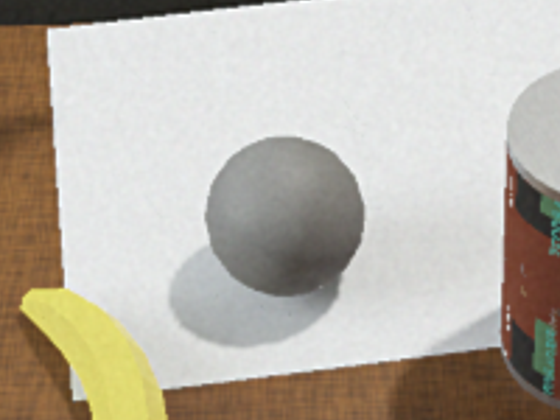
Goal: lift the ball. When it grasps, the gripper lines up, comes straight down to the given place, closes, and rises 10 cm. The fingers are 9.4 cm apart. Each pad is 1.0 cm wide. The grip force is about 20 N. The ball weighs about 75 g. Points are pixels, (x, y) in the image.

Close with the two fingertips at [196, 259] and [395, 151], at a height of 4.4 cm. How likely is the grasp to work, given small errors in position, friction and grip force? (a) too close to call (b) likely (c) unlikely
a
